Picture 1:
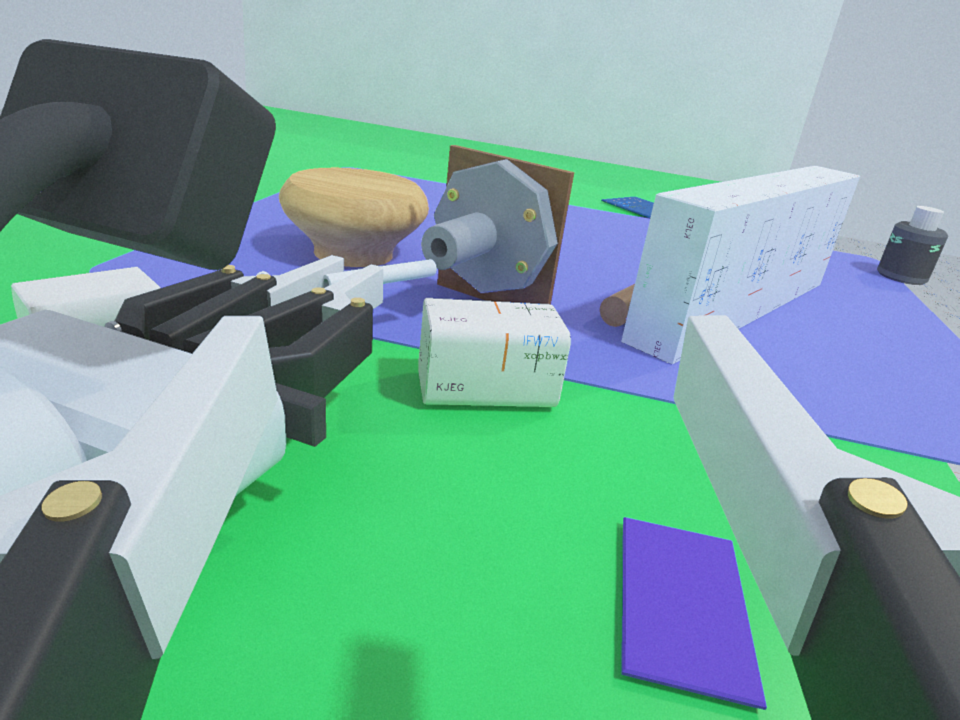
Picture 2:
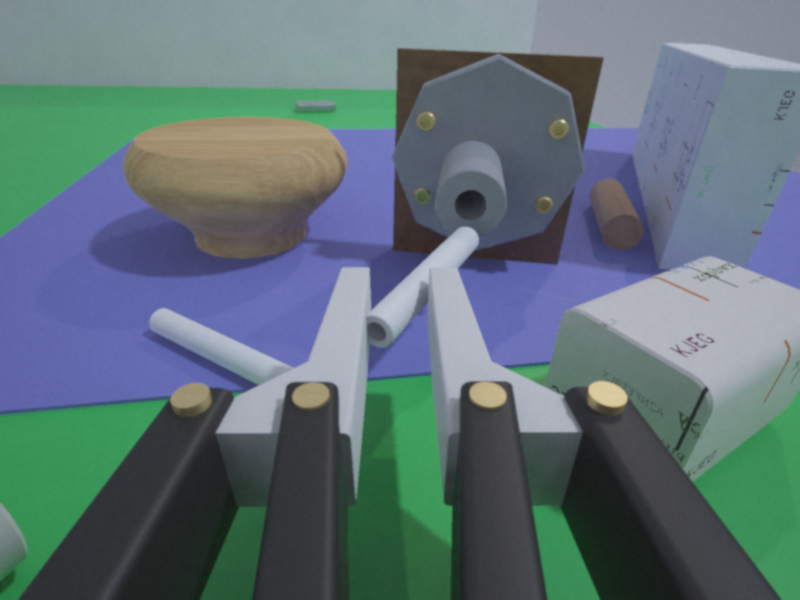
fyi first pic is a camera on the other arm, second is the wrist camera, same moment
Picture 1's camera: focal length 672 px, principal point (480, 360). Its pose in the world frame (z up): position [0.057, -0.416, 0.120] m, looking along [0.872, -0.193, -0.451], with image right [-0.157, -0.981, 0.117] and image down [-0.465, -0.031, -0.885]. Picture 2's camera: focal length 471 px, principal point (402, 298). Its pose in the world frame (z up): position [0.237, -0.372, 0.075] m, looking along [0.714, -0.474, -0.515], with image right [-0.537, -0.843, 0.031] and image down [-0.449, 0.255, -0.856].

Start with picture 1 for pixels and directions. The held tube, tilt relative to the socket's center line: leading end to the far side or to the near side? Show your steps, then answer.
If it were straight, the held tube would be seen about 38° from end-on
It's seen about 54° from end-on
Its rear end leans 54 - 38 = 16° to the far side, so its leading end points to the near side
Answer: near side
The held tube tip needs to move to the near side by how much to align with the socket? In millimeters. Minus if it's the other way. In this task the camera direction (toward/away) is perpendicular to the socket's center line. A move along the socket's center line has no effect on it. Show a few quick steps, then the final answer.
Picture 1: leading end at (431, 267), socket at (438, 247)
Picture 2: leading end at (466, 239), socket at (470, 205)
Let g be the gap along the axis, d the offset away from picture 1's camera, and s the offset downward in picture 1
s ≈ 6.6 mm
In picture 1 it looks 5.9 mm out along the axis: 0.6 g + 0.8 d - 0.02 s = 5.9
In picture 2 it looks -0.9 mm across the axis (right is positive): -0.89 d + 0.46 s = -0.9
Solving: g = 4.2 mm, d = 4.4 mm
Answer: +4.4
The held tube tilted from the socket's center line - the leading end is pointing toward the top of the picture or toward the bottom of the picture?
down
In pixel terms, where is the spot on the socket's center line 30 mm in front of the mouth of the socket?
(395, 263)
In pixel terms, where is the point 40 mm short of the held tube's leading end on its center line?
(347, 280)
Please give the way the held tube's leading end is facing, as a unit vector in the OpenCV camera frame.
[0.75, -0.21, 0.62]
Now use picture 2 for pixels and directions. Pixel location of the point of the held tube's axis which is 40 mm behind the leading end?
(398, 308)
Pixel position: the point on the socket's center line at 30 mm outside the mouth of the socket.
(469, 254)
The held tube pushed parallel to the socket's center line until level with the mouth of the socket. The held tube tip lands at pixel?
(466, 233)
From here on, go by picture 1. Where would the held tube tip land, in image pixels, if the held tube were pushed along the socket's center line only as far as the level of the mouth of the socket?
(436, 265)
